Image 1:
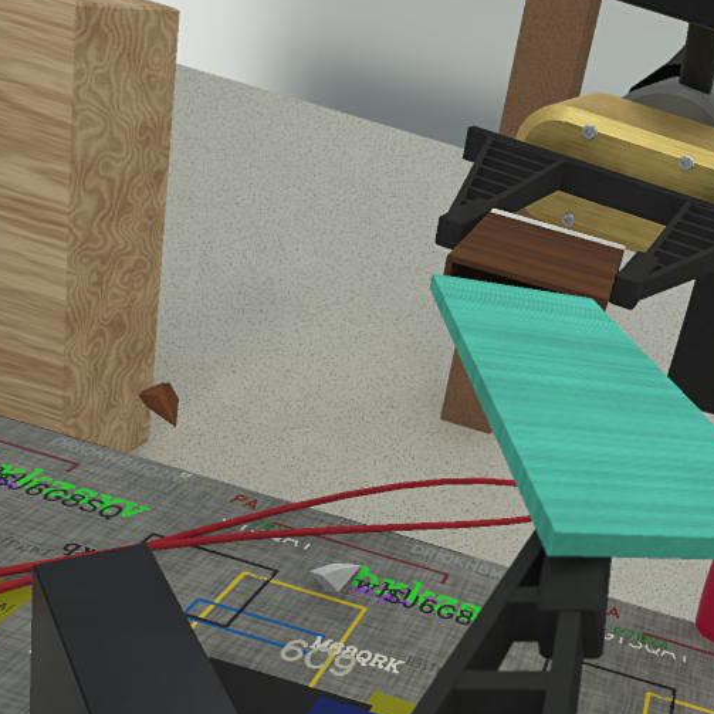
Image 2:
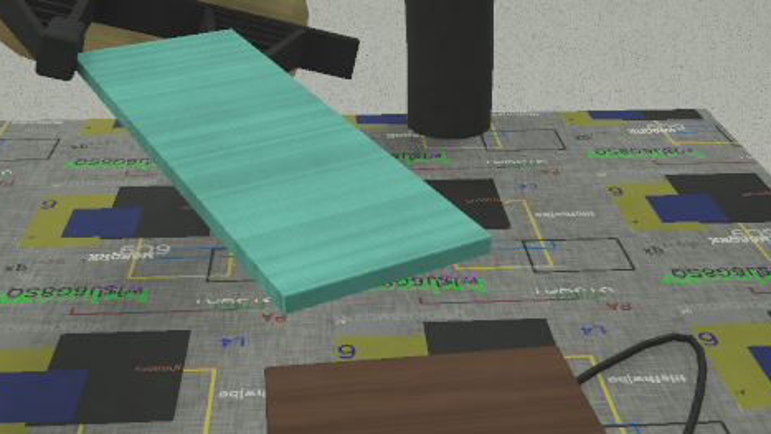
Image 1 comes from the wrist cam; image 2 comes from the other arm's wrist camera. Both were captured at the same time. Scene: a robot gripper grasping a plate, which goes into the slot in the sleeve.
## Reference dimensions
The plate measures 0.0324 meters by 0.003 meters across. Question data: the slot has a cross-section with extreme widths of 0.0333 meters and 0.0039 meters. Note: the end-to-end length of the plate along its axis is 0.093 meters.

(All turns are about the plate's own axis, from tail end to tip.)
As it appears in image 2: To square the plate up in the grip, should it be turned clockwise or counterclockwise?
Clockwise
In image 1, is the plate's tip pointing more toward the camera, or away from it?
Away
